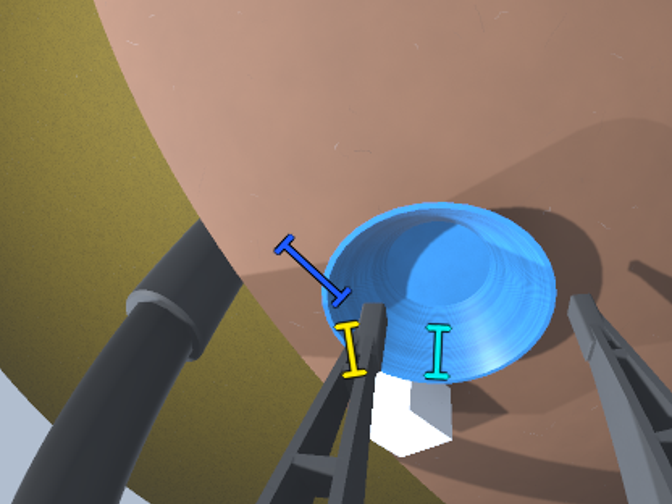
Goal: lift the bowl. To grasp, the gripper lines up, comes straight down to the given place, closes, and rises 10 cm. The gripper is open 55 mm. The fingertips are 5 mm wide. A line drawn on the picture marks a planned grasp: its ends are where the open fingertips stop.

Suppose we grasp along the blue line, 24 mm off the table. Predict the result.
A finger hits the bowl on the way in.
